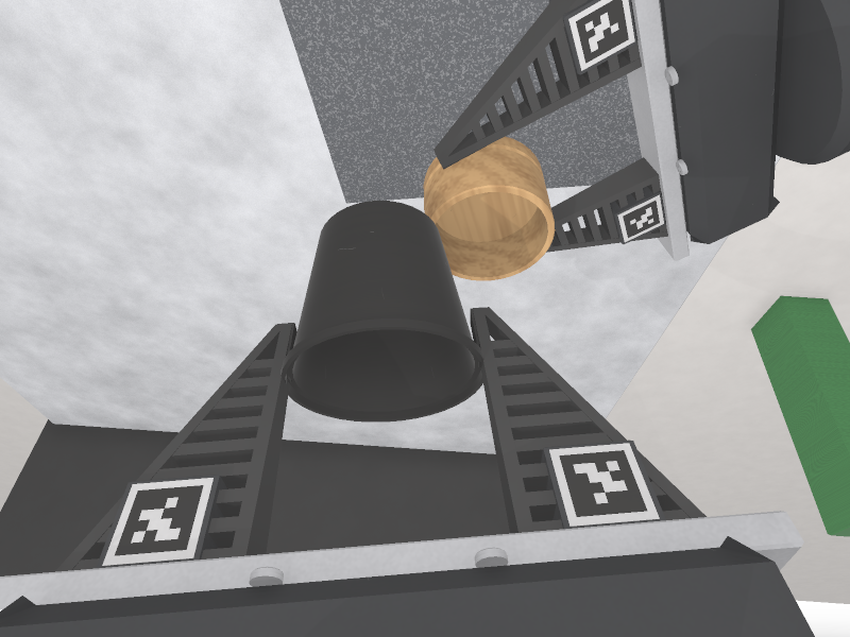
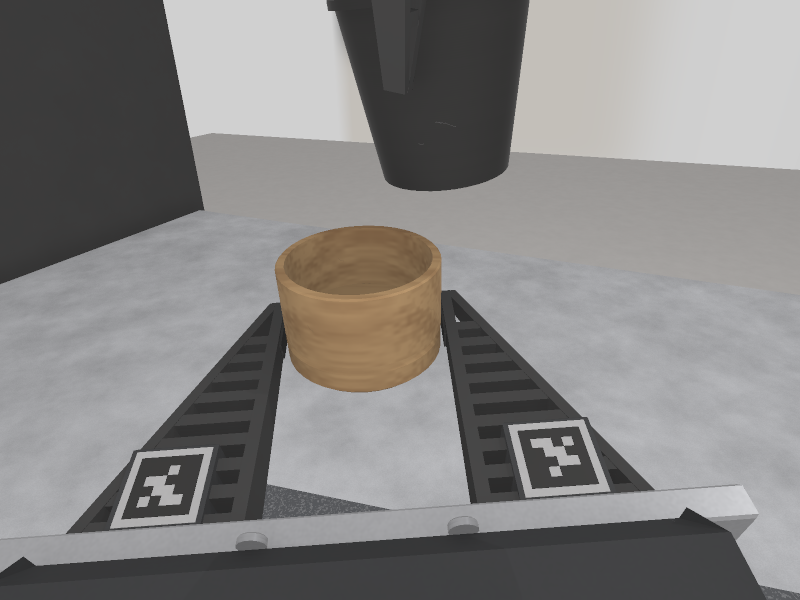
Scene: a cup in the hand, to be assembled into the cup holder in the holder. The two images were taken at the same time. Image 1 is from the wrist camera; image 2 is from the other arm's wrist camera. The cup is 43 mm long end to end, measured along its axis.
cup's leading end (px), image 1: (380, 244)
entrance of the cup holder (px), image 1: (489, 238)
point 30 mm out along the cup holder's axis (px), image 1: (499, 313)
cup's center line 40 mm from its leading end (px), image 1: (385, 371)
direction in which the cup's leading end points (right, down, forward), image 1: [-0.07, -0.83, 0.55]
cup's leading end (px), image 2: (445, 168)
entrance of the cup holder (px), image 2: (358, 257)
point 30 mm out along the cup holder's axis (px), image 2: (348, 130)
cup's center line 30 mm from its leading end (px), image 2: (435, 46)
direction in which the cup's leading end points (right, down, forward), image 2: [0.13, 0.84, 0.53]
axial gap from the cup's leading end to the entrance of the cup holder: 13.4 mm
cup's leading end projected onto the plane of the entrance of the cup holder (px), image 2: (444, 214)
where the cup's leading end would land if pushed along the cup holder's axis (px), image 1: (381, 212)
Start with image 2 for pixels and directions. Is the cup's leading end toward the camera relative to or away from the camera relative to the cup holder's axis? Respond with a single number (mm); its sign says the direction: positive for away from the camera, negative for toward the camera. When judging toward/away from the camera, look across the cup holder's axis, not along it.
+25.8
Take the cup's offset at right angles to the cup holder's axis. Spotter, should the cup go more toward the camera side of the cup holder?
Yes
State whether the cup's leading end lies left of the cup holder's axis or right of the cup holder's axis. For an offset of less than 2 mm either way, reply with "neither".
right
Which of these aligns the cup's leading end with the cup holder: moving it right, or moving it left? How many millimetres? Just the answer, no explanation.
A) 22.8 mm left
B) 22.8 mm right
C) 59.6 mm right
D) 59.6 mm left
A
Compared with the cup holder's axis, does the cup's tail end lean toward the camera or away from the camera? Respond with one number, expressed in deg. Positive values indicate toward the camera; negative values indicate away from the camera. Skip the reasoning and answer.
+1.1
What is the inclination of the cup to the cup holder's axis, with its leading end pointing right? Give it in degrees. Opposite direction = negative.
+5.6
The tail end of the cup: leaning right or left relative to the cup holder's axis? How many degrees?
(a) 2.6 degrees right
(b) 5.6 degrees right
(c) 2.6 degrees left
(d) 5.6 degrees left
d
